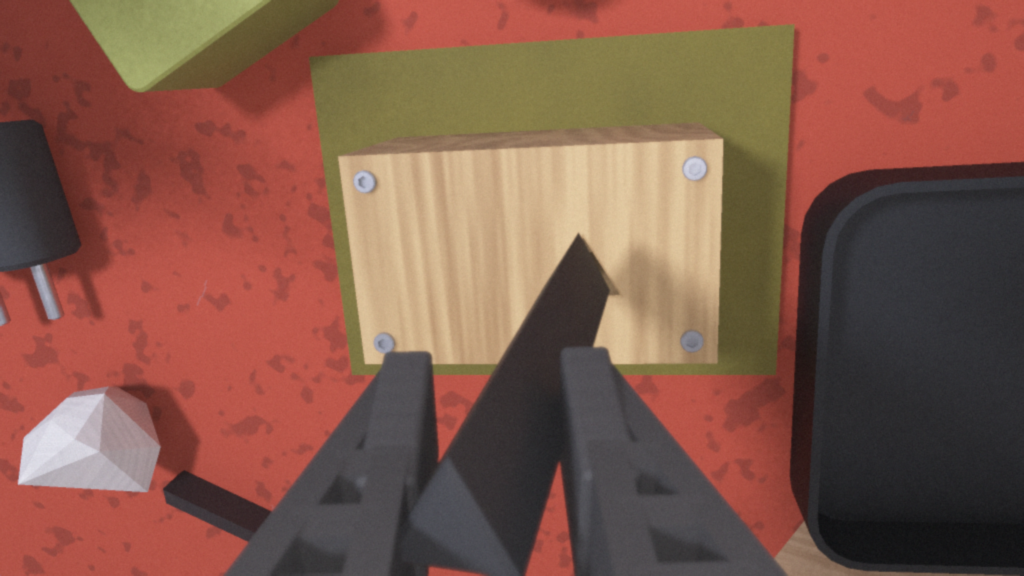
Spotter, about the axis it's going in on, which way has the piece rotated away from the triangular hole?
Clockwise
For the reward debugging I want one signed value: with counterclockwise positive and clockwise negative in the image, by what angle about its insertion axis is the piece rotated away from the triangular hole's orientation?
-4°
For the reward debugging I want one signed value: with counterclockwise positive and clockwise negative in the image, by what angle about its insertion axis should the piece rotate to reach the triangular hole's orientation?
4°
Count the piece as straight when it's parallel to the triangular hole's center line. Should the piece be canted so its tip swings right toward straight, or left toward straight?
Left
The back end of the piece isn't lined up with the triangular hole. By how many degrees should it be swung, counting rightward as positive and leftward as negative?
+5°
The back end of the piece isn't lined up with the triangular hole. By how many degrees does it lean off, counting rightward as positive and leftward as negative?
-5°
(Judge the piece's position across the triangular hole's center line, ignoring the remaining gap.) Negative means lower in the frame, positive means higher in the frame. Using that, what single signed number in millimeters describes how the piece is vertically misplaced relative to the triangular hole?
+8.1 mm
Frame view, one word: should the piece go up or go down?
down
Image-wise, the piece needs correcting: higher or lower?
Lower
